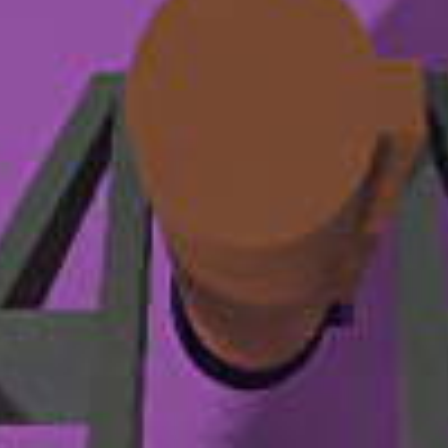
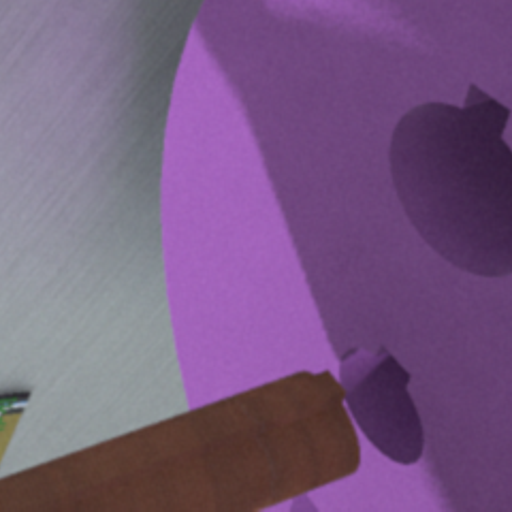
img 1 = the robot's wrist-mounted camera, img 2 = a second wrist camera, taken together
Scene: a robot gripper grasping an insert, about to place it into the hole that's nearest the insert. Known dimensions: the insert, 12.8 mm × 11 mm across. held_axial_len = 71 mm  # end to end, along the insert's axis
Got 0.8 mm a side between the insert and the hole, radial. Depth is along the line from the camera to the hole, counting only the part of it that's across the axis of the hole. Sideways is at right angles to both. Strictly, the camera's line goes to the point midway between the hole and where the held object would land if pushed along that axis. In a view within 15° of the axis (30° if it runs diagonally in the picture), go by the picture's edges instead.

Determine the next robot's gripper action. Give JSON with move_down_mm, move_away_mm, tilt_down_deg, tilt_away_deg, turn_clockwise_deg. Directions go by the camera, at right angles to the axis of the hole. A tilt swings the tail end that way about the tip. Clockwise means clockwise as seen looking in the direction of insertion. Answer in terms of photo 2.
{"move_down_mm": 0.4, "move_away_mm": 0.4, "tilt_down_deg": 0, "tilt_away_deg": 0, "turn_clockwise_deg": 0}
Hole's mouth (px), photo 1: (249, 292)
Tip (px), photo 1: (256, 279)
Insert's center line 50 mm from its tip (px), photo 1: (254, 172)
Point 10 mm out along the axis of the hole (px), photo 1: (248, 278)
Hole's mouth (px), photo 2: (379, 405)
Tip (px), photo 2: (324, 422)
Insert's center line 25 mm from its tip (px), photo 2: (121, 498)
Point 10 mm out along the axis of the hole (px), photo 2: (304, 434)
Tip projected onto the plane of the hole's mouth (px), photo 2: (379, 400)
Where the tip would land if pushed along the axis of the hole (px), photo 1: (256, 289)
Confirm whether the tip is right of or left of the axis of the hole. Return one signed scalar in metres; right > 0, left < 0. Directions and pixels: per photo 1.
+0.001
